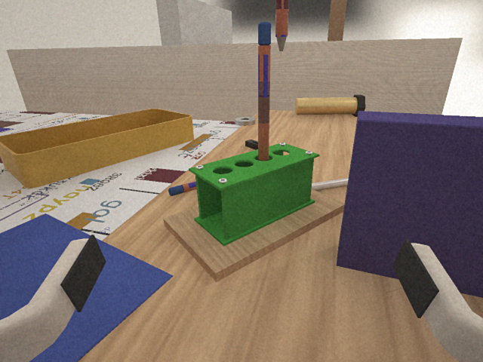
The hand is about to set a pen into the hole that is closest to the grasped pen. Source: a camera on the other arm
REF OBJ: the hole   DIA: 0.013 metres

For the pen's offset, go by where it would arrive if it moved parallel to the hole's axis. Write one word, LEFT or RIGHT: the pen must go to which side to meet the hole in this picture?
RIGHT
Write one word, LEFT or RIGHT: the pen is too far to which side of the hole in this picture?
LEFT
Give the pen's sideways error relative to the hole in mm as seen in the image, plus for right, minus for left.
-2.3 mm
